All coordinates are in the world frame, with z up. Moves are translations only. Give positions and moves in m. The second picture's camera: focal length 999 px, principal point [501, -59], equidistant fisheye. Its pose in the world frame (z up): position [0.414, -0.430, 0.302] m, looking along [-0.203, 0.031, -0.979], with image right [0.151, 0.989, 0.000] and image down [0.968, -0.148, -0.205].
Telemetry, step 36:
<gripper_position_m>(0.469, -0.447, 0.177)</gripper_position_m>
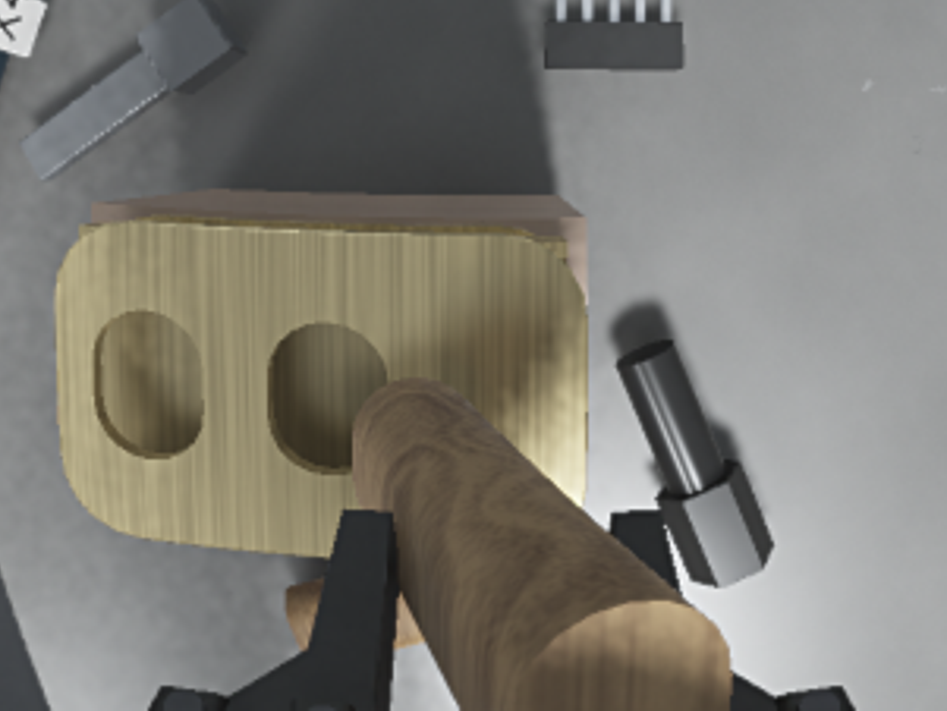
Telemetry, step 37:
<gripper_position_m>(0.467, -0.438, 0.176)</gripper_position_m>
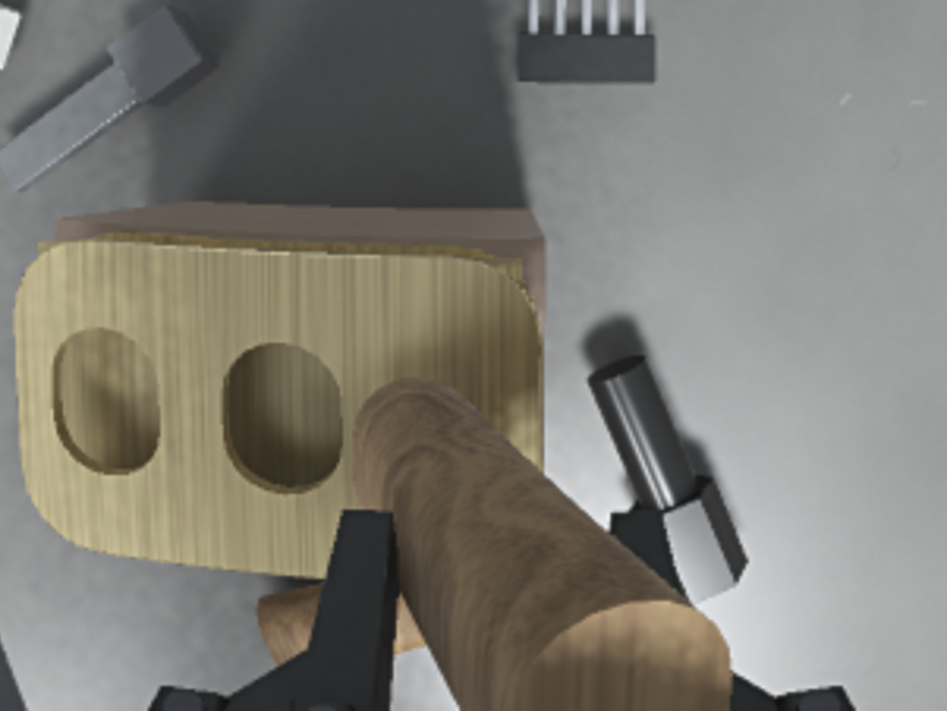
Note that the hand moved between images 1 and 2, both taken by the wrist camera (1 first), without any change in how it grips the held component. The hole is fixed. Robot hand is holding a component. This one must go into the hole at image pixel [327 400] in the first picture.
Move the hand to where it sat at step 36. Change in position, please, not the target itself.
(0.002, -0.009, 0.001)
